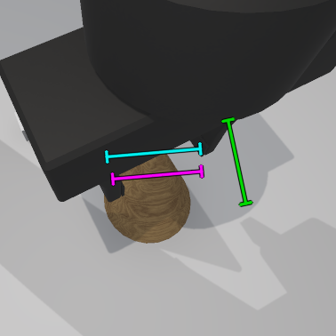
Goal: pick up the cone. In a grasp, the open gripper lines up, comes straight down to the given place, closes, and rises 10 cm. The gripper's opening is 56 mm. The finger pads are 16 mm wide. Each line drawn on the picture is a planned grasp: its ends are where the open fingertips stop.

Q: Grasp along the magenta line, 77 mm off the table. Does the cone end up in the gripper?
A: Yes.
